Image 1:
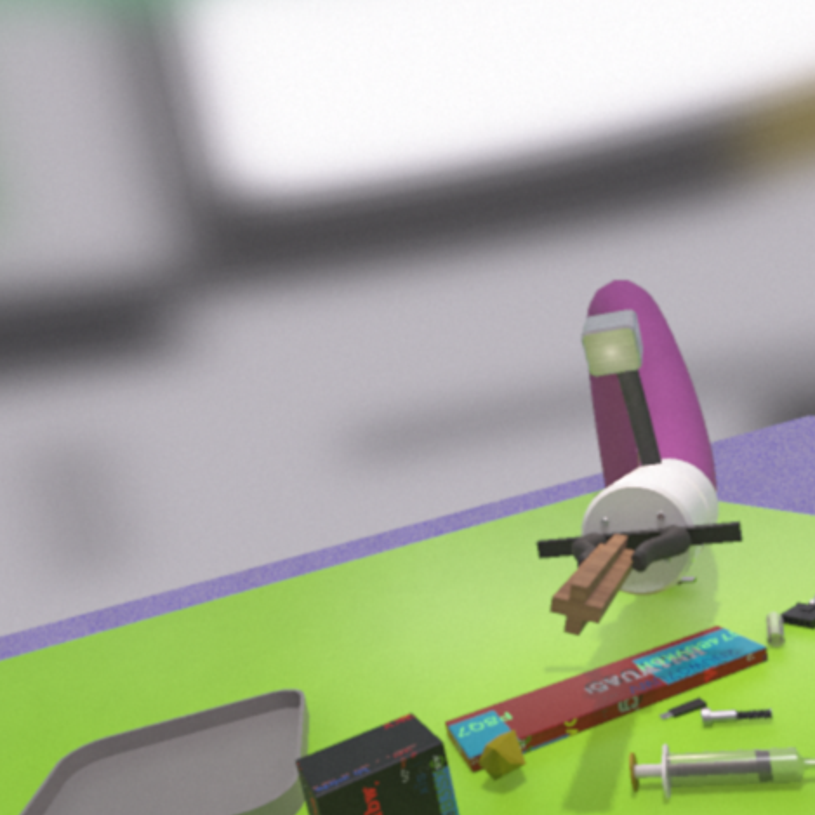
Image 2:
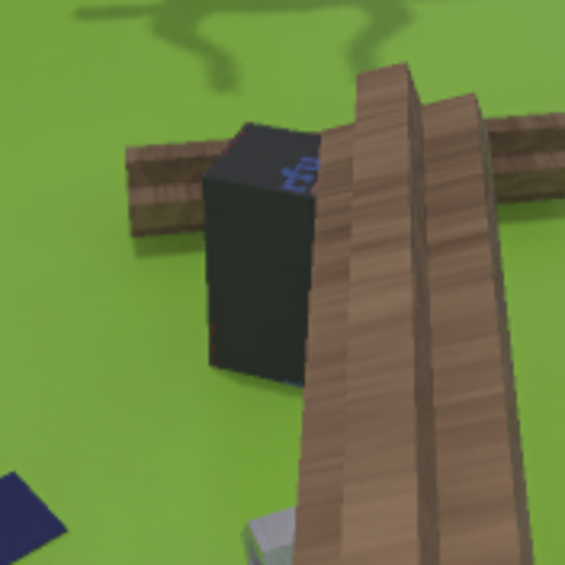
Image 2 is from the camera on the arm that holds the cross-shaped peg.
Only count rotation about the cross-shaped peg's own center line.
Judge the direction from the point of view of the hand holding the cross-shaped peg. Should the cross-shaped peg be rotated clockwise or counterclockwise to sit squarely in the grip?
clockwise
